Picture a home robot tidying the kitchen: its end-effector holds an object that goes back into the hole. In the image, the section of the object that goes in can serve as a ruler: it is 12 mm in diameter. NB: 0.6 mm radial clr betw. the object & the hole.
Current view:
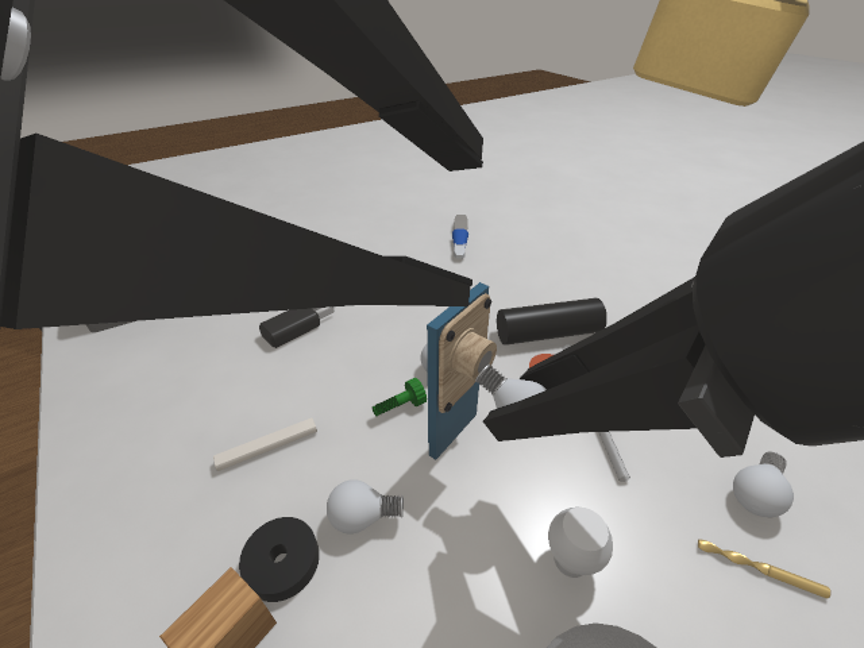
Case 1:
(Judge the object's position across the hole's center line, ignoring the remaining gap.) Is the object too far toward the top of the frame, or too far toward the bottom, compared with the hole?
Too far toward the bottom
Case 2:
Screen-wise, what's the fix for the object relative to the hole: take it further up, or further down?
Take it further up on the screen.
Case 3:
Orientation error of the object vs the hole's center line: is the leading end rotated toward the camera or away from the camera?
toward
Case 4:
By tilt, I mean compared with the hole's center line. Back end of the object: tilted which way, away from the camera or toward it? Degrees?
Away from the camera, 12°
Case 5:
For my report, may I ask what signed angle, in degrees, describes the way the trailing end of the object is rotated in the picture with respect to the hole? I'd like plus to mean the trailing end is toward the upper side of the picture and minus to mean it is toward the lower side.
-12°
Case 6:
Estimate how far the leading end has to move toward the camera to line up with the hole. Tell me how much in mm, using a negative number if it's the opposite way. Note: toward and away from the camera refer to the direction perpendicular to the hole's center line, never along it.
-4
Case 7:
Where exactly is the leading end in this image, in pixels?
(482, 372)
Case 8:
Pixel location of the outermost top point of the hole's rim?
(490, 350)
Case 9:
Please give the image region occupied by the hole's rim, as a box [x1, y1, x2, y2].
[478, 350, 492, 373]
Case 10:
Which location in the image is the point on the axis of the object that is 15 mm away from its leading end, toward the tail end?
(505, 391)
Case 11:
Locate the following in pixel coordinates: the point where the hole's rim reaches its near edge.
(481, 359)
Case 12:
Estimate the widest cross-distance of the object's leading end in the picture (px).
23
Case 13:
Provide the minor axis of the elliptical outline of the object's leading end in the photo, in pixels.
3
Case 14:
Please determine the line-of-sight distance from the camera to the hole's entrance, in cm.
23.4 cm
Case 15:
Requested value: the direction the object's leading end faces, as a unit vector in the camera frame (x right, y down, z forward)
[-0.74, -0.61, 0.29]
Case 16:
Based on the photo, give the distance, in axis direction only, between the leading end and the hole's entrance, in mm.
3
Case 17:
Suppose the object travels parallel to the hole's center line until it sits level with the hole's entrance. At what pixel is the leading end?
(477, 369)
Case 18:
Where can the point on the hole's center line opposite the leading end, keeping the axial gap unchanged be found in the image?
(489, 364)
